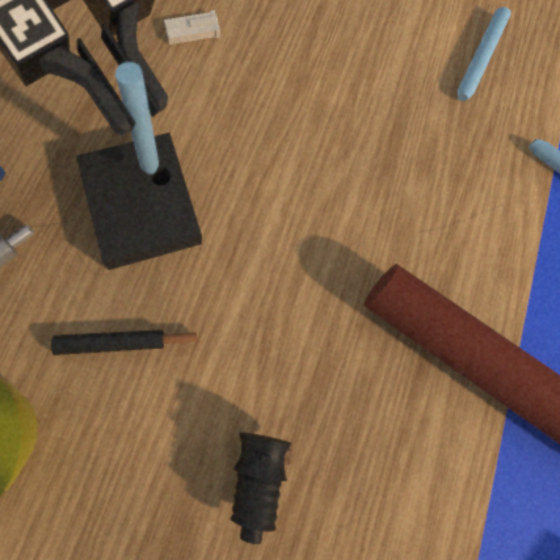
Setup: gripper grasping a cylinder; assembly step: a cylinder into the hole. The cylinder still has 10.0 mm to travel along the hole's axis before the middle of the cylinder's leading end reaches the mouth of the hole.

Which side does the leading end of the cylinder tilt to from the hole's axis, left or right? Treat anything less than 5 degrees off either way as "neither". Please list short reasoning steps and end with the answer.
Leading end at (150, 168)
50 mm back along its center line: (132, 90)
If it were straight, that would be at (132, 90)
The difference has a component of 0.0 px right
At about 3.39 px/mm, that's 0.0 / 3.39 = 0.0 mm
Its tail end leans asin(0.0 / 50) = 0° that way
Answer: neither
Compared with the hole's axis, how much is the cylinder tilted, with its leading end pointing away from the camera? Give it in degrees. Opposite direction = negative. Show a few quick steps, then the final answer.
Leading end at (150, 168)
50 mm back along its center line: (132, 90)
If it were straight, that would be at (132, 90)
The difference has a component of 0.0 px away from the camera
At about 2.91 px/mm, that's 0.0 / 2.91 = 0.0 mm
Its tail end leans asin(0.0 / 50) = 0° that way
Answer: 0
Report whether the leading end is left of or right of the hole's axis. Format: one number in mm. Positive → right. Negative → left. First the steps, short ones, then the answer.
Leading end at (150, 168), hole at (160, 176)
Gap along the axis ≈ 10.0 mm
Pushed straight in, it lands at (153, 179)
Its miss has a component of 8.3 px left
Scale that way ≈ 2.37 px/mm
Offset = 8.3 / 2.37 = 3.5 mm
Answer: -3.5
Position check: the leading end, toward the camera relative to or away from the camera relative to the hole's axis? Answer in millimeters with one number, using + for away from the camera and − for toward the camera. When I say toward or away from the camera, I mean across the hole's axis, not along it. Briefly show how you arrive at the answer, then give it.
Leading end at (150, 168), hole at (160, 176)
Gap along the axis ≈ 10.0 mm
Pushed straight in, it lands at (153, 179)
Its miss has a component of 1.8 px toward the camera
Scale that way ≈ 2.16 px/mm
Offset = 1.8 / 2.16 = 0.8 mm
Answer: -0.8
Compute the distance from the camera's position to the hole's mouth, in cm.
19.8 cm
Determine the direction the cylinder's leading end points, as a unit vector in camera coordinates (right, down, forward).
[-0.03, 0.27, 0.96]
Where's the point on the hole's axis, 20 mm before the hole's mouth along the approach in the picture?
(156, 153)
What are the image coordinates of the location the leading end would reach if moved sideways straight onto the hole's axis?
(158, 165)
